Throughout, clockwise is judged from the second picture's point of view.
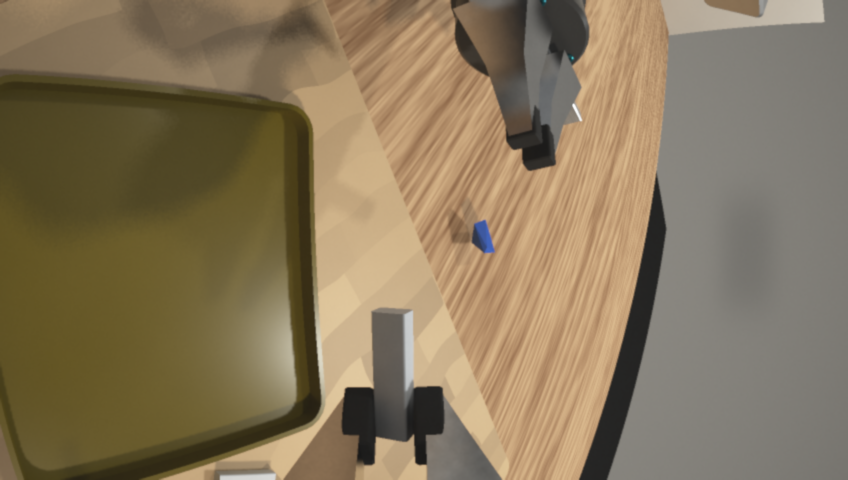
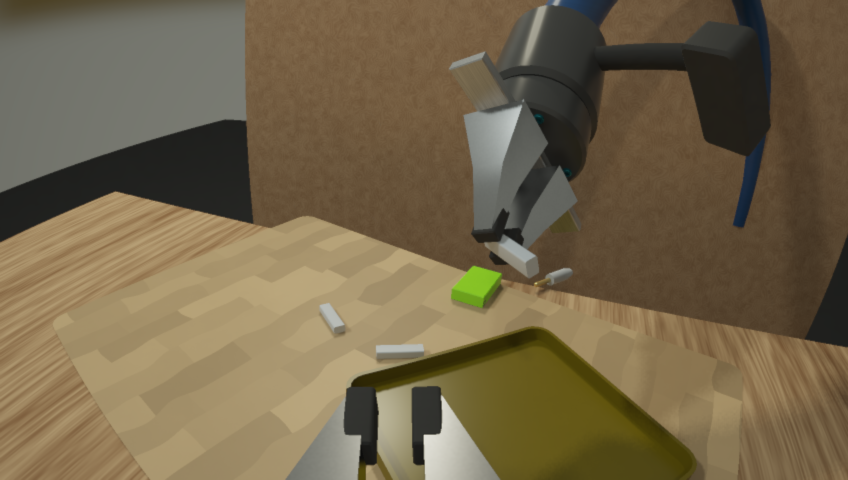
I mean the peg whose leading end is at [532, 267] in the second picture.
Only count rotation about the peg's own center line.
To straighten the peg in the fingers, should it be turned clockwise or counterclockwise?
Counterclockwise

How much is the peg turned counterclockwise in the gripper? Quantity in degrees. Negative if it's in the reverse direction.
-20.5
